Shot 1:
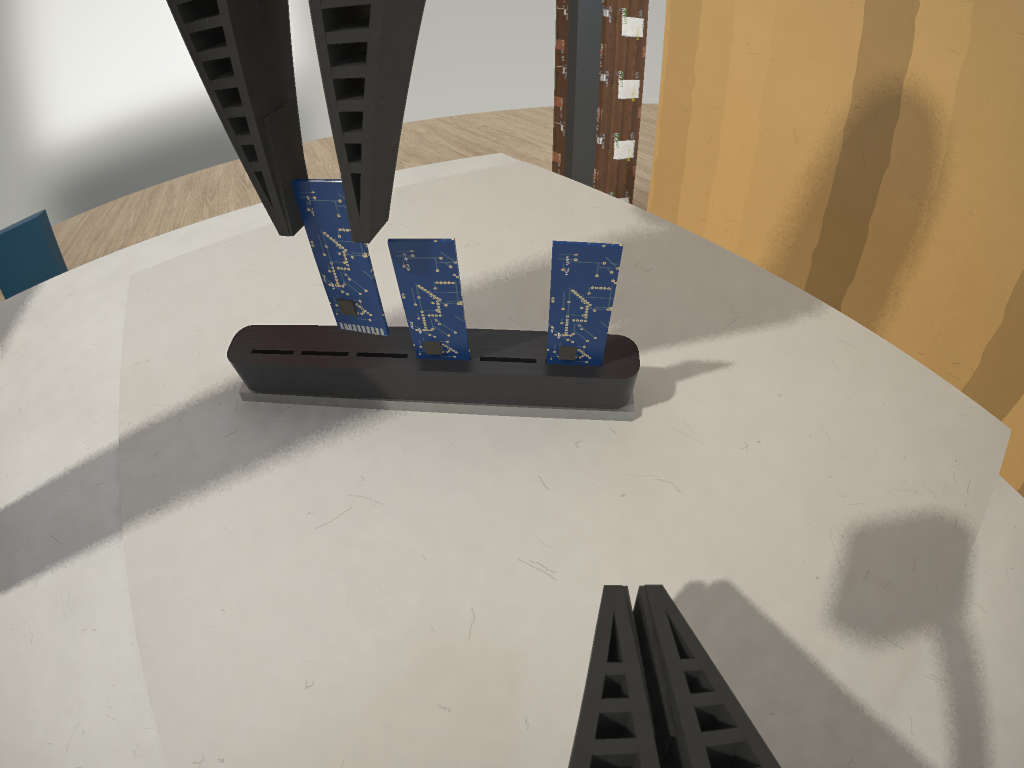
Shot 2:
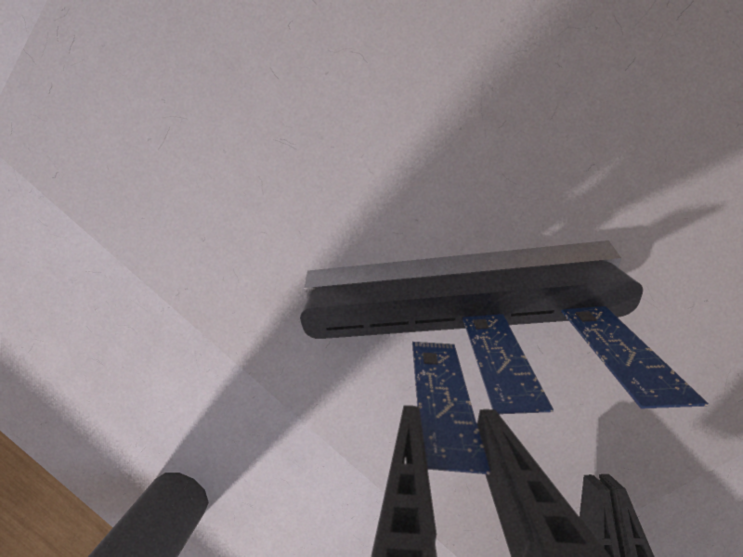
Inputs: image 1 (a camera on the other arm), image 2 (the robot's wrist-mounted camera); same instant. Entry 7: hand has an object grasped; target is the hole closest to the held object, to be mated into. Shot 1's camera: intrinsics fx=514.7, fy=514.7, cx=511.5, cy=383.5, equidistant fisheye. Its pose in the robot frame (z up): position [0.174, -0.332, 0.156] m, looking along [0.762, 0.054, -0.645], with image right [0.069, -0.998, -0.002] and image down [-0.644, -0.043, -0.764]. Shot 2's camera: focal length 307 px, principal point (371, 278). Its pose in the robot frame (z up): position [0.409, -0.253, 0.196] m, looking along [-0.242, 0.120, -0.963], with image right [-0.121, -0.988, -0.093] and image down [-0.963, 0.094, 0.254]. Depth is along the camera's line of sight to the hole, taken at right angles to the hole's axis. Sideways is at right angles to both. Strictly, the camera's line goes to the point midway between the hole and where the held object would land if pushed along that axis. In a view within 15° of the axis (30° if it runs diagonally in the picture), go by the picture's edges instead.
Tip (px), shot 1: (363, 331)
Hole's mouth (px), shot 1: (381, 355)
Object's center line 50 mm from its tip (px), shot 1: (332, 225)
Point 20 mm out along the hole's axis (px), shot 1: (370, 323)
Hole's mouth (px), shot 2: (435, 320)
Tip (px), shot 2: (433, 343)
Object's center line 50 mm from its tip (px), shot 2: (447, 425)
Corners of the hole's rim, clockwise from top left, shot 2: (415, 320), (455, 317), (455, 320), (415, 323)
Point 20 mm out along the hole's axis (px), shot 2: (439, 344)
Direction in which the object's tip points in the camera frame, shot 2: [0.07, -0.43, 0.90]
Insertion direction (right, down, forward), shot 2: [0.06, -0.49, 0.87]
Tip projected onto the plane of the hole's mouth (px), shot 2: (429, 323)
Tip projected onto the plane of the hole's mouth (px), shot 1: (373, 358)
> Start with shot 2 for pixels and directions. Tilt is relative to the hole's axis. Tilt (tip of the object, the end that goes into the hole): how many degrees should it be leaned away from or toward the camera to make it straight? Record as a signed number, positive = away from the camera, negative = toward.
-4°
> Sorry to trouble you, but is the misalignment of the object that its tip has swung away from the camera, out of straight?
Yes
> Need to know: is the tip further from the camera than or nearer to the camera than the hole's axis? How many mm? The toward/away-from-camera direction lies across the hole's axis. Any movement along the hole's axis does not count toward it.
Further, 1.3 mm
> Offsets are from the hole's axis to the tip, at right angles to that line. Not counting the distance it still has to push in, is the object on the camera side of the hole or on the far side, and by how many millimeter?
On the far side, 1.3 mm.
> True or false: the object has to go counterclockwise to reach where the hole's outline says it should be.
True.
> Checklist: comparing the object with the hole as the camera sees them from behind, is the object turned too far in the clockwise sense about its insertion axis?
Yes
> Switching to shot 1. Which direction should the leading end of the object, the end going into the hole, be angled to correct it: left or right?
right
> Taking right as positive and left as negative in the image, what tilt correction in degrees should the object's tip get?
2°
